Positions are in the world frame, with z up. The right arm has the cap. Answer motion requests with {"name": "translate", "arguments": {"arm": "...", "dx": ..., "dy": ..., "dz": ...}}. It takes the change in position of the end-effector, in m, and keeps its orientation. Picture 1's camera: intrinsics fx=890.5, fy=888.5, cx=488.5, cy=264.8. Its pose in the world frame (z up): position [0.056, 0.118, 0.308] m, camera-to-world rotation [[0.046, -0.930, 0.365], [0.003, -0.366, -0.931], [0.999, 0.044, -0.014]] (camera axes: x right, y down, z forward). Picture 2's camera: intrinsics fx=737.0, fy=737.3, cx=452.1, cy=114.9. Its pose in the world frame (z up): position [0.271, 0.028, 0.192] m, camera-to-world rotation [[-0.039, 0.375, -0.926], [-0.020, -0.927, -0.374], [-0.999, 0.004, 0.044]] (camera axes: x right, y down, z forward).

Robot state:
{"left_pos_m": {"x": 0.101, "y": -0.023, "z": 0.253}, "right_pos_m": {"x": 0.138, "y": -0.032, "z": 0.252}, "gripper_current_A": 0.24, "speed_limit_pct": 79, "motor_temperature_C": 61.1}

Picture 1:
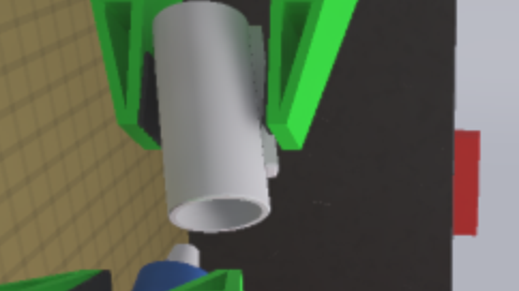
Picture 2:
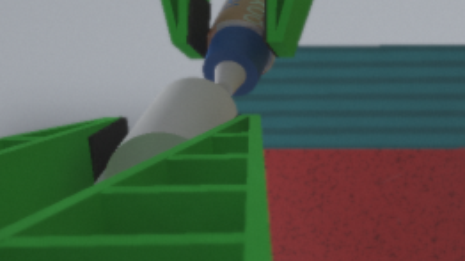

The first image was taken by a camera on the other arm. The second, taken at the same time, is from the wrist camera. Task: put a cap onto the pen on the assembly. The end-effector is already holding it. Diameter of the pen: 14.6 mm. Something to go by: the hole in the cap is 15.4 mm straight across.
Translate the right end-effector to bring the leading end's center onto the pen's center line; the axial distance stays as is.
{"name": "translate", "arguments": {"arm": "right", "dx": 0.000, "dy": 0.001, "dz": -0.004}}
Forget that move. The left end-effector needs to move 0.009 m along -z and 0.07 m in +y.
{"name": "translate", "arguments": {"arm": "left", "dx": 0.000, "dy": 0.070, "dz": -0.009}}
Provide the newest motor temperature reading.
61.1 C
